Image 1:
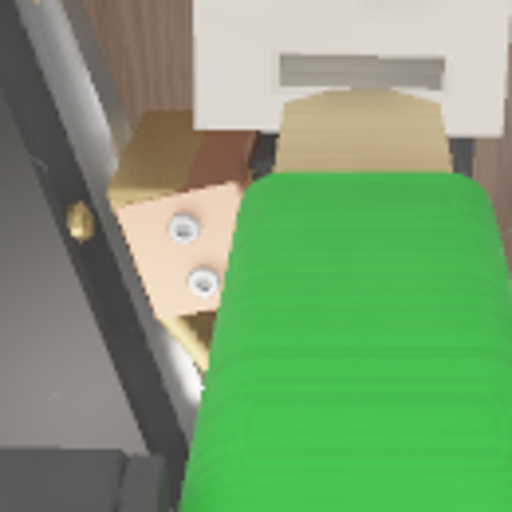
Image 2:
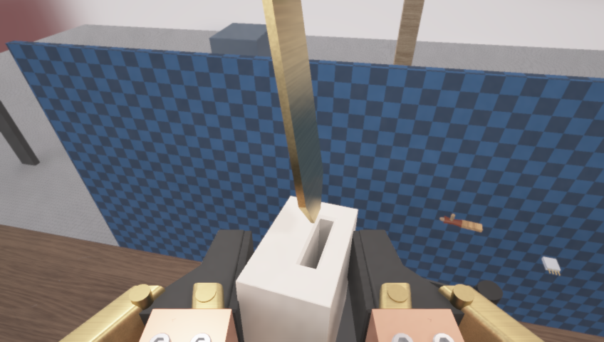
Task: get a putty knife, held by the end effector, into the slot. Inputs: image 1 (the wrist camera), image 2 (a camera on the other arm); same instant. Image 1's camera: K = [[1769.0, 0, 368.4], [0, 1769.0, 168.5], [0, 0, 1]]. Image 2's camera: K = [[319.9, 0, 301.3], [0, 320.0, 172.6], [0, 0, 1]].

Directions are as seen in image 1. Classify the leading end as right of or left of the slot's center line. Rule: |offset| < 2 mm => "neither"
neither
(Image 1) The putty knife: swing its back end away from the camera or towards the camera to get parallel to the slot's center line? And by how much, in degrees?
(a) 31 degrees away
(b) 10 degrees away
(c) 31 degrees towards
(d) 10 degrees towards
b
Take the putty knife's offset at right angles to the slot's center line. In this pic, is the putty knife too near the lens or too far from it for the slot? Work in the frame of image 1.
Too near
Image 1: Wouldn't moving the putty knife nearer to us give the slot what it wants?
No
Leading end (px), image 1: (361, 92)
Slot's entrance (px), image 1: (361, 74)
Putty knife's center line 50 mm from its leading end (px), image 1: (364, 231)
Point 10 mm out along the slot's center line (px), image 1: (361, 110)
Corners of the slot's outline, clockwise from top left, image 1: (278, 56), (445, 60), (443, 92), (278, 88)
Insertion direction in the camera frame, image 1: [-0.01, -0.45, 0.89]
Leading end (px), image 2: (316, 215)
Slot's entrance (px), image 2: (318, 238)
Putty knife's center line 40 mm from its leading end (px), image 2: (291, 50)
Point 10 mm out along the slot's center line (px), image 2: (320, 208)
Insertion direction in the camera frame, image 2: [-0.03, 0.88, 0.48]
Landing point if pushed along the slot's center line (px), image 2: (314, 238)
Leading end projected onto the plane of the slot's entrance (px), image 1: (361, 66)
